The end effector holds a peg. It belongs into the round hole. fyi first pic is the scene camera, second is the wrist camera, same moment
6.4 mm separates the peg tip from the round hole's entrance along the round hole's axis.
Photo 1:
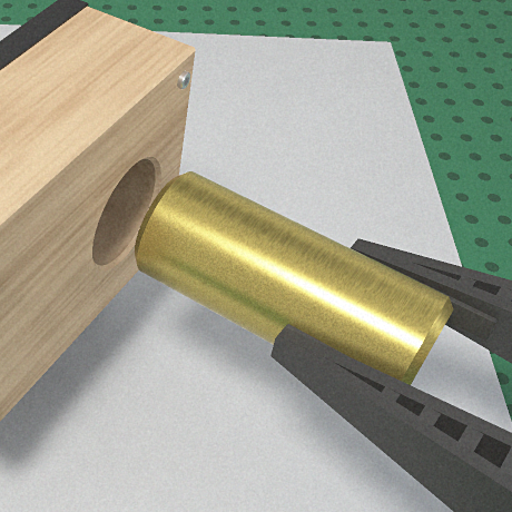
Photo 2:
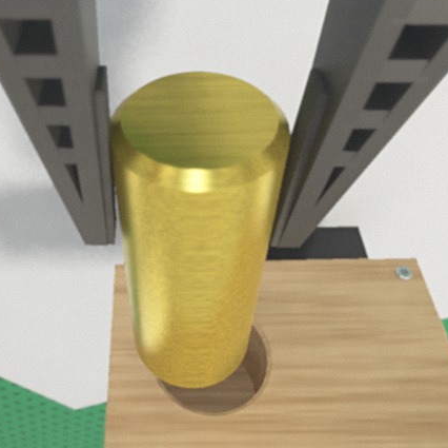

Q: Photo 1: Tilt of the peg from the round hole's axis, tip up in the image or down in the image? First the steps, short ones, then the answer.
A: Tip at (160, 218)
50 mm back along its center line: (352, 318)
If it were straight, that would be at (355, 312)
The difference has a component of 6.9 px down in the image
At about 4.57 px/mm, that's 6.9 / 4.57 = 1.5 mm
Its tail end leans asin(1.5 / 50) = 2° that way, so its tip points up in the image
So: up
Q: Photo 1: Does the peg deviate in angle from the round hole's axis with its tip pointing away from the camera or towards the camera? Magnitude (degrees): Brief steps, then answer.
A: If it were straight, the peg would be seen about 71° from end-on
It's seen about 72° from end-on
Its tail end leans 72 - 71 = 1° away from the camera, so its tip points towards the camera
So: towards, 1°
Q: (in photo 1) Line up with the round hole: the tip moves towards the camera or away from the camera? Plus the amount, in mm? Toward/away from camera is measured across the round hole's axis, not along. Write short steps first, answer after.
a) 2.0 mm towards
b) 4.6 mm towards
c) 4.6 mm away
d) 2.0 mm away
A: Photo 1: tip at (160, 218), round hole at (127, 214)
Photo 2: tip at (190, 336), round hole at (210, 353)
Let g be the gap along the axis, d the offset away from photo 1's camera, and s the offset downward in photo 1
s ≈ -2.6 mm
In photo 1 it looks 7.6 mm out along the axis: 0.93 g + 0.36 d = 7.6
In photo 2 it looks -5.2 mm across the axis (right is positive): -0.8 d + 0.6 s = -5.2
Solving: g = 6.4 mm, d = 4.6 mm
So: b
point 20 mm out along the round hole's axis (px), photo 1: (200, 250)
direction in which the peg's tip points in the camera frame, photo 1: [-0.80, -0.46, 0.38]
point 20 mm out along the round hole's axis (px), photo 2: (214, 314)
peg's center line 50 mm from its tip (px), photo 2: (195, 194)
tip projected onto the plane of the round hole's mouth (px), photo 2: (190, 347)
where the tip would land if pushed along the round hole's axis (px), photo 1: (138, 208)
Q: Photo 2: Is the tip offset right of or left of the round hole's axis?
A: left
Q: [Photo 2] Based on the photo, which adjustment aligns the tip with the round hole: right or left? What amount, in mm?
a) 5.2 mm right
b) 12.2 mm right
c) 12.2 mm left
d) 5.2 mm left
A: a
